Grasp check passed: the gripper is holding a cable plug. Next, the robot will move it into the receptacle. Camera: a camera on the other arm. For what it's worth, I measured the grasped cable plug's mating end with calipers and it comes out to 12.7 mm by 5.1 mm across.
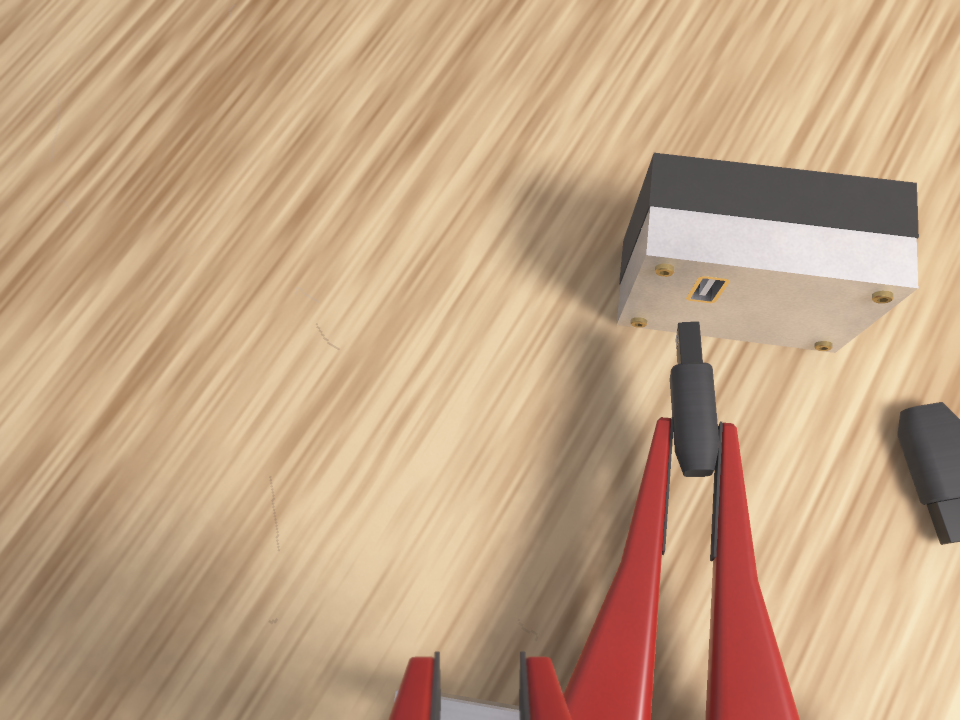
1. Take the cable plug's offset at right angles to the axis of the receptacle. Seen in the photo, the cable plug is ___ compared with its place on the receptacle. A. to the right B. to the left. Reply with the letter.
B

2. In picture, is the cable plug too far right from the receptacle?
No

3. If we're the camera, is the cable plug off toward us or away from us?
away from us

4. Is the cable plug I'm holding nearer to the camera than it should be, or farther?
It's farther than it should be.

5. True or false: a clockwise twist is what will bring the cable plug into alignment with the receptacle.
True

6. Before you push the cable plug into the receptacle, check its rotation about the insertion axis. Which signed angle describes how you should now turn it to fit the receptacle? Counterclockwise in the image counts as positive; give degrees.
-10.0°

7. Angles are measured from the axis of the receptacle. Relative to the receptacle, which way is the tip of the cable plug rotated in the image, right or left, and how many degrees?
Left, 7.5 degrees

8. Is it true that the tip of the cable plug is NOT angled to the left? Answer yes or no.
no

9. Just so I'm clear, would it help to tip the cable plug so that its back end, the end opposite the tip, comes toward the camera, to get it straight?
Yes

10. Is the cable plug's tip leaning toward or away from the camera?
It's leaning toward the camera.

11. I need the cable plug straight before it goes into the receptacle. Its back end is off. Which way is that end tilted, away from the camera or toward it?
Away from the camera.
